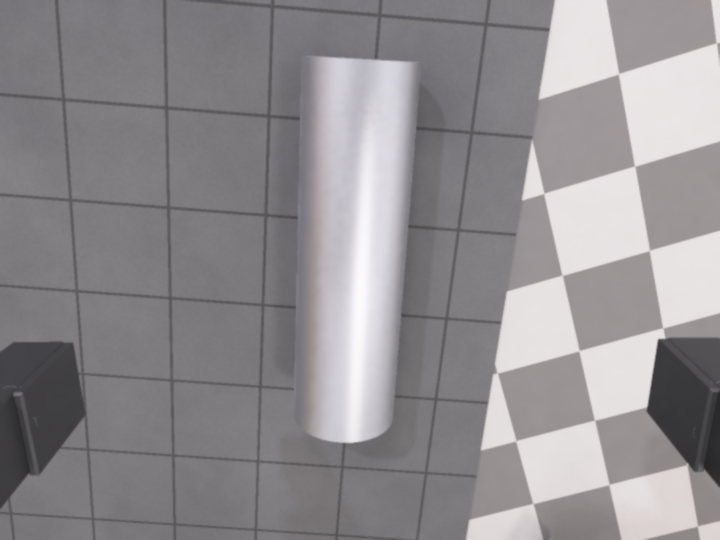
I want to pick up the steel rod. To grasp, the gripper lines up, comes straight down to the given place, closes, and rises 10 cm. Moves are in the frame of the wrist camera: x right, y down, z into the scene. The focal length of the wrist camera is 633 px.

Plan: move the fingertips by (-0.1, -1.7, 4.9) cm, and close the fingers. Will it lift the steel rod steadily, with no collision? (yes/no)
no

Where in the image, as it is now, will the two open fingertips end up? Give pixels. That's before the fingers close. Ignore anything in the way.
(159, 279) and (561, 276)

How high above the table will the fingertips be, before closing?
3.0 cm

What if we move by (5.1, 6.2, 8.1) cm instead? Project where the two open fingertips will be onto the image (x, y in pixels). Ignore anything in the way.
(358, 534) and (694, 532)

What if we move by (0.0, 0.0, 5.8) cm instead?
(173, 342) and (553, 340)

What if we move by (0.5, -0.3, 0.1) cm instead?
(111, 363) and (677, 360)

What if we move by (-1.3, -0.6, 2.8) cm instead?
(77, 331) and (535, 328)

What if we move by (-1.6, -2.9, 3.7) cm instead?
(81, 231) and (513, 227)

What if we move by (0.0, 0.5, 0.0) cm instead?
(80, 406) and (651, 402)

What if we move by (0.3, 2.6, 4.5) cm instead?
(172, 450) and (583, 448)
